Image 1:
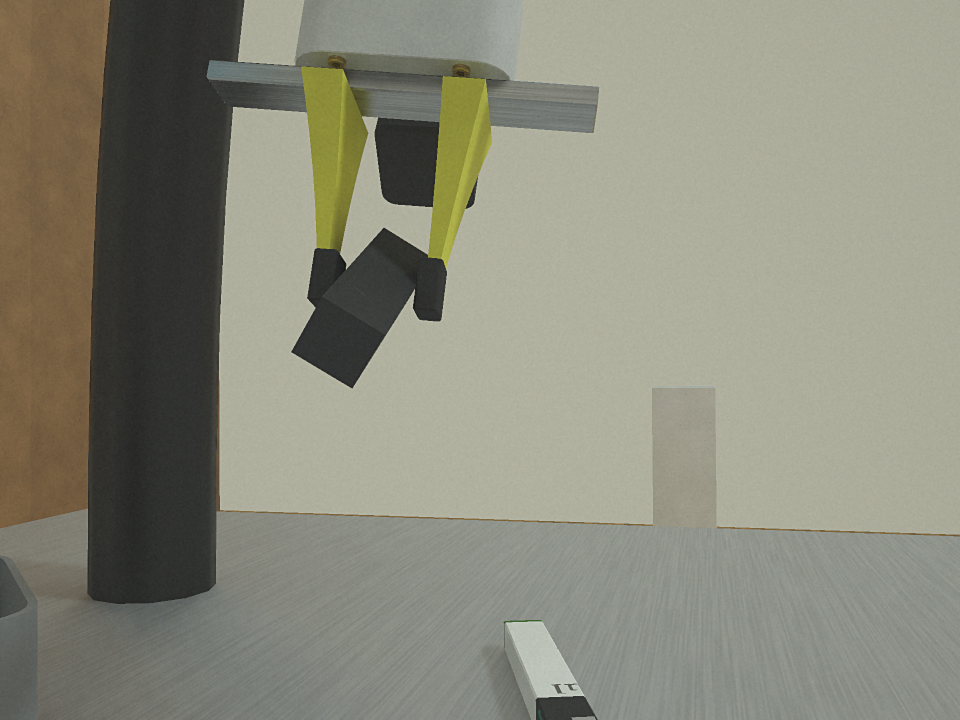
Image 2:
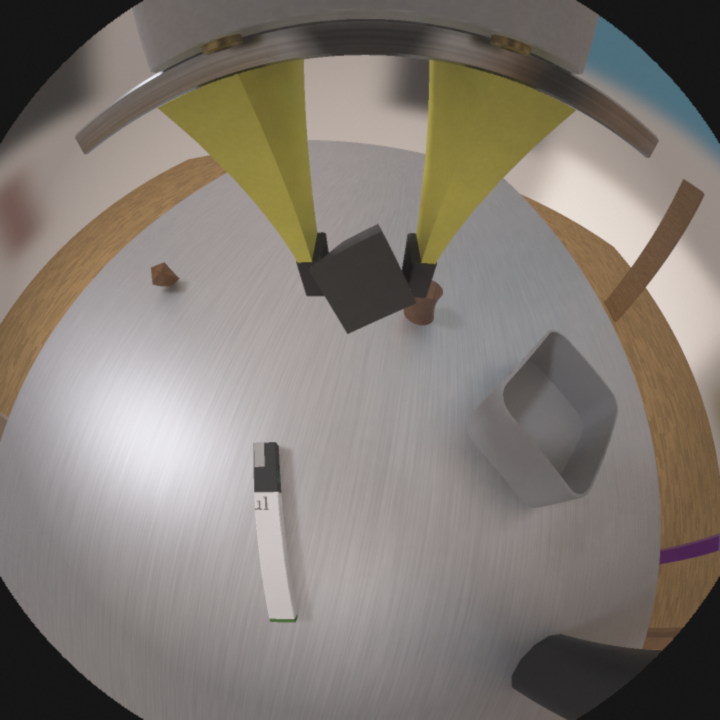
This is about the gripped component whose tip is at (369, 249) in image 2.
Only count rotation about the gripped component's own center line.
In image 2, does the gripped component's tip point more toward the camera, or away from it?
away
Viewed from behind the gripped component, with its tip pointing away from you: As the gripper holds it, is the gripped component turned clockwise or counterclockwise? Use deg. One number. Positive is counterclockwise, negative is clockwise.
27.9
